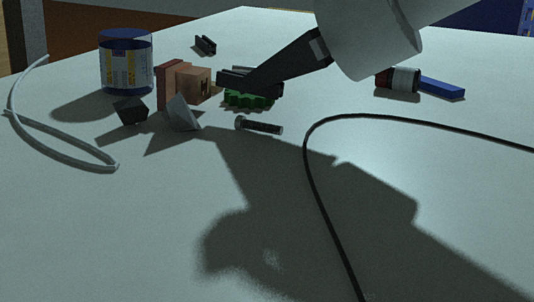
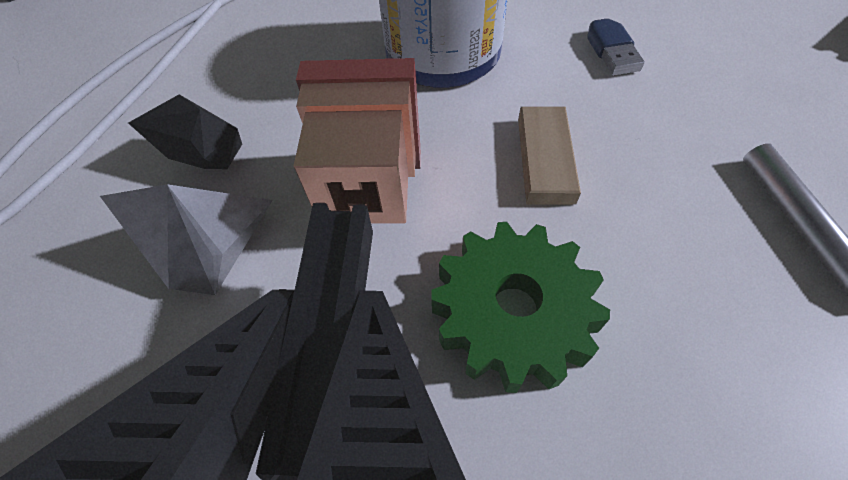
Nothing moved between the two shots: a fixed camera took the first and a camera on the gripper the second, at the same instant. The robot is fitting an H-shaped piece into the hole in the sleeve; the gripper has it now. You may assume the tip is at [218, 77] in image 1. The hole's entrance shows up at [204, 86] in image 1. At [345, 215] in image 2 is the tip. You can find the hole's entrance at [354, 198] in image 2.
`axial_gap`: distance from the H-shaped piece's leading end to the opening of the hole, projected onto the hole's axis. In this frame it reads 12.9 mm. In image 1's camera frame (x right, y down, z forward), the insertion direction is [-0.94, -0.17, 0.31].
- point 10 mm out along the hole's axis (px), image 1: [215, 88]
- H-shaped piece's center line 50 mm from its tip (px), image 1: [272, 89]
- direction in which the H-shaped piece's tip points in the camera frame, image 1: [-0.91, -0.25, 0.33]
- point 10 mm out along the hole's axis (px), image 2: [351, 228]
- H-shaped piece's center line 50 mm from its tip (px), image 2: [307, 437]
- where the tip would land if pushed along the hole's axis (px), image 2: [350, 174]
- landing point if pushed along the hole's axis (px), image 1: [205, 75]

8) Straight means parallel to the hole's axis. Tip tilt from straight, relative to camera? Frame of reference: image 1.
2° away from the camera.

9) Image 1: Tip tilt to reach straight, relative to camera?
2° toward the camera.

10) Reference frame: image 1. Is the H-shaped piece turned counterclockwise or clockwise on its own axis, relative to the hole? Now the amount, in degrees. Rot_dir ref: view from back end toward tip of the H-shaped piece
clockwise, 2 degrees

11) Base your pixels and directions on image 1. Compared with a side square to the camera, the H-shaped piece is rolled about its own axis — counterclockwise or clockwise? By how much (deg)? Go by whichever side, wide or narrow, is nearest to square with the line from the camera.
Can't tell exactly from this view: somewhere between 1 degree counterclockwise and 33 degrees counterclockwise. I'd look again from closer, or from another side.

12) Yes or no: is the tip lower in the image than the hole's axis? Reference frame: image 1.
no

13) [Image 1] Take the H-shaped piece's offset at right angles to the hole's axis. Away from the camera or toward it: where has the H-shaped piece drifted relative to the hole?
Toward it

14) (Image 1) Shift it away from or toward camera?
Away

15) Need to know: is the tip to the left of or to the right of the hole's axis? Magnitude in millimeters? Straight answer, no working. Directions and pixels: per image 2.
left, 1.9 mm

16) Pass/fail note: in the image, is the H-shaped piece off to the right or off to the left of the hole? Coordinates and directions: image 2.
Off to the left

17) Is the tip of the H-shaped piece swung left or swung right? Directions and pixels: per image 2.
It's swung right.
